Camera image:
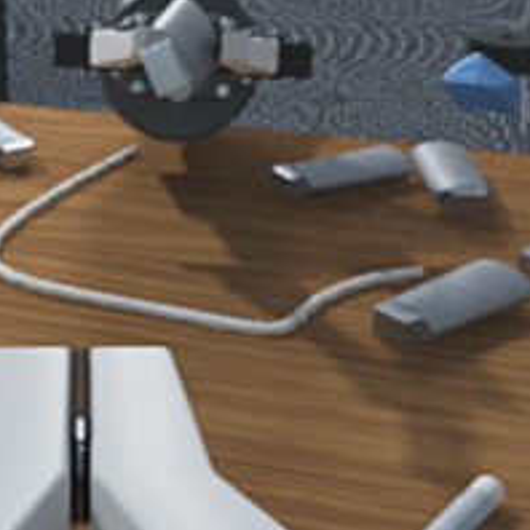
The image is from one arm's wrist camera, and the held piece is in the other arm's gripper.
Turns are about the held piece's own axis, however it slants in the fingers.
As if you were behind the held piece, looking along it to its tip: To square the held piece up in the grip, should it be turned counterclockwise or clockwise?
counterclockwise

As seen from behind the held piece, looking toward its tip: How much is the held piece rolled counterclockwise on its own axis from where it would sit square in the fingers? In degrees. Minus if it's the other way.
-28

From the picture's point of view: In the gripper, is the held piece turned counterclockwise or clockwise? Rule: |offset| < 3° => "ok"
counterclockwise
